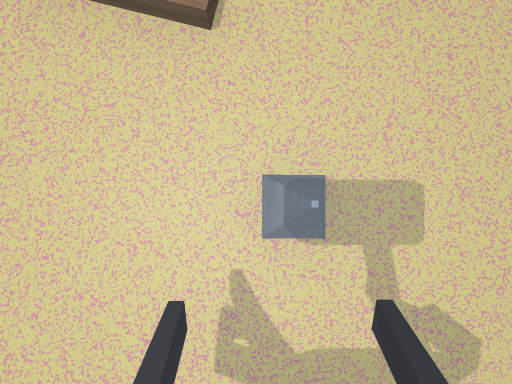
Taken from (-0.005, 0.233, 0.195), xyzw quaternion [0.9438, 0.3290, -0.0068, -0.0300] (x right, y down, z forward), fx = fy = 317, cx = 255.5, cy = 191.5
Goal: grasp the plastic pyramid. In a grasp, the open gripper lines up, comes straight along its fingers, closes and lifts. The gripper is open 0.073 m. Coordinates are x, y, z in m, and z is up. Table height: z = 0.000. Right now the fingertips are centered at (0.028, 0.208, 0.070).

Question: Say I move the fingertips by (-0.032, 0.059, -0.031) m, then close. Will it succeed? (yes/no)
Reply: no

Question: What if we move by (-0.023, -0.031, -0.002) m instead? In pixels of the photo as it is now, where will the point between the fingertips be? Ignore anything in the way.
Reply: (184, 340)

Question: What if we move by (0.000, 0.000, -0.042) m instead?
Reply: (273, 288)

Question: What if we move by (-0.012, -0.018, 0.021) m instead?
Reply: (221, 359)
